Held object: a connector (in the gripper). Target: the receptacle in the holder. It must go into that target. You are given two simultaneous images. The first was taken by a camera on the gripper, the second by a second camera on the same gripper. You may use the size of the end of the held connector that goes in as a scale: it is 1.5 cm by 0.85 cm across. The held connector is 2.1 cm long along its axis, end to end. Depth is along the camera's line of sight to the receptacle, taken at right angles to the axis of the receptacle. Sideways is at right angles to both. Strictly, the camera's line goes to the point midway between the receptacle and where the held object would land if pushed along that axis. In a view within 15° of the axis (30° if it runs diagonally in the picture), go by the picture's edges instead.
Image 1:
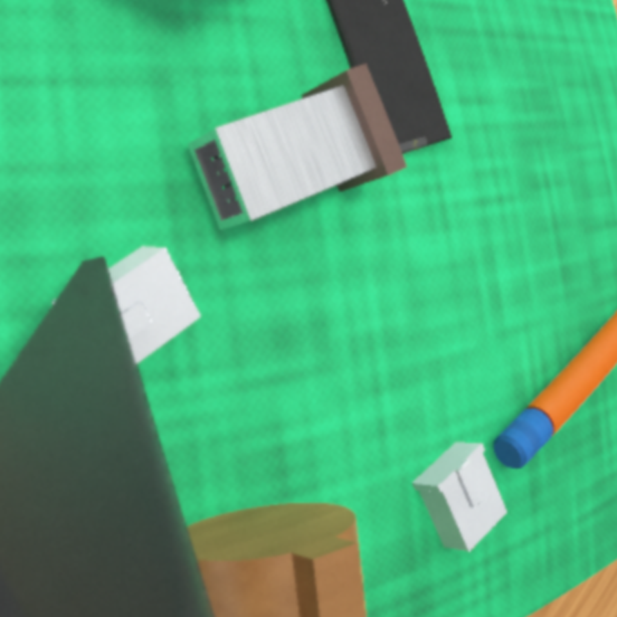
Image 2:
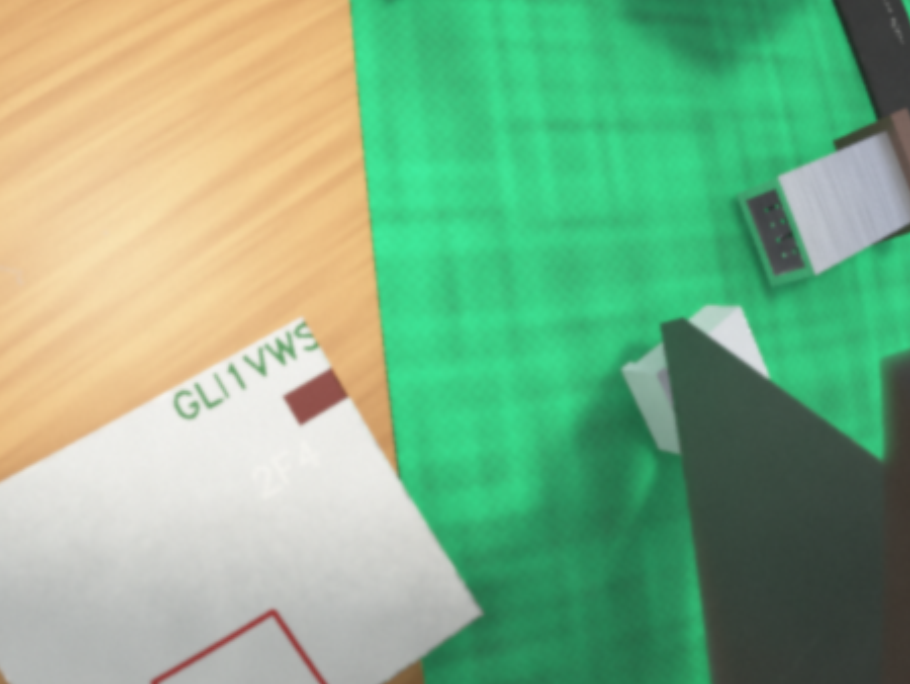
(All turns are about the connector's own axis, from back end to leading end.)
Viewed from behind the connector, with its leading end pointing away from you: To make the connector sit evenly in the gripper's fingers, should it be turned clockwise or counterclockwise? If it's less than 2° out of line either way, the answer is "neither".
clockwise
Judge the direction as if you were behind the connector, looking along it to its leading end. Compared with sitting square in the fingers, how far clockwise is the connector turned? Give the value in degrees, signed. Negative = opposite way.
-13
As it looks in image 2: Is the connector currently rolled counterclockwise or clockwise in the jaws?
counterclockwise
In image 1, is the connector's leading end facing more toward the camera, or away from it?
away
